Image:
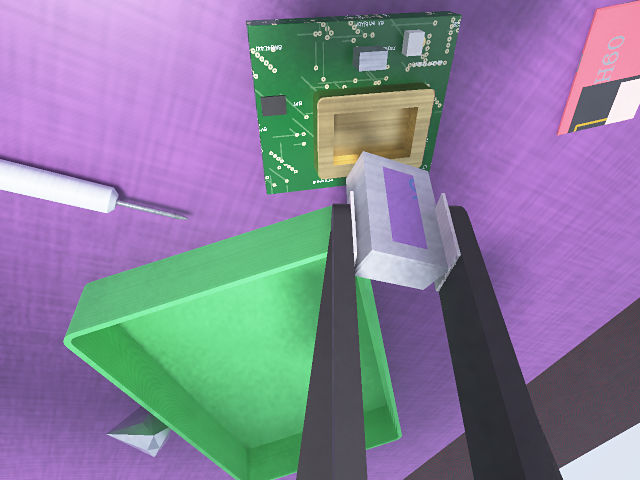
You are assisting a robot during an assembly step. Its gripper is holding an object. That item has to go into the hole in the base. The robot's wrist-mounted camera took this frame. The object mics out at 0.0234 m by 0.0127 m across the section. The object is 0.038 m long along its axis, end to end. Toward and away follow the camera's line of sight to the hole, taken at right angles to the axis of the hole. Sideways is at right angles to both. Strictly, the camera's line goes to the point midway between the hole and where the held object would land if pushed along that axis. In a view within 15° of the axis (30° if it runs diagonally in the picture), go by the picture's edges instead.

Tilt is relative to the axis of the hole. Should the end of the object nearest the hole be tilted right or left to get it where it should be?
left
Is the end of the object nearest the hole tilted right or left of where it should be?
right
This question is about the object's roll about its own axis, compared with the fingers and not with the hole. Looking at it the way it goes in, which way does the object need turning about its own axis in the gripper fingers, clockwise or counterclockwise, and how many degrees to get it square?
20° counterclockwise
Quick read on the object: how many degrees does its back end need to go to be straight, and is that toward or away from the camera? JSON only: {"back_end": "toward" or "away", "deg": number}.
{"back_end": "toward", "deg": 4}
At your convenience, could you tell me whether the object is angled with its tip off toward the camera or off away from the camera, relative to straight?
Toward
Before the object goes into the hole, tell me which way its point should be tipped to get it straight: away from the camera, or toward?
Away
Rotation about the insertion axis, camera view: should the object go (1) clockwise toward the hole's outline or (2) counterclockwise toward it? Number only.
2
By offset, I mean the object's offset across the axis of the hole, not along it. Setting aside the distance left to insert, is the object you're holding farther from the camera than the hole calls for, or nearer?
Farther
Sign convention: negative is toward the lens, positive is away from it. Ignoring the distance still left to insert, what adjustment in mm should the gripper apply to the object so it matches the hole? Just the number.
-5.1
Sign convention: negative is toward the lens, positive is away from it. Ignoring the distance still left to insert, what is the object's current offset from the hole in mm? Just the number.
5.1
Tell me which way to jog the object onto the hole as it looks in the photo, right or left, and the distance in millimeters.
Right, 4.1 millimeters
